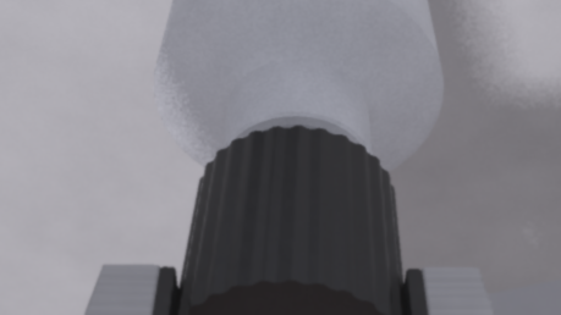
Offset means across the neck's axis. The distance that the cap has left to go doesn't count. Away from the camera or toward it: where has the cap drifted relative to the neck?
Toward it
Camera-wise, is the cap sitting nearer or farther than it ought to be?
nearer
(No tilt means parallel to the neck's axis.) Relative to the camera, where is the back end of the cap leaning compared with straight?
Toward the camera
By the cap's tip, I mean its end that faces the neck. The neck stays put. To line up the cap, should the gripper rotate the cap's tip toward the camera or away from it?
Rotate the tip 3° toward the camera.
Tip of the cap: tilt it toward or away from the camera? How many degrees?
Toward, 3°
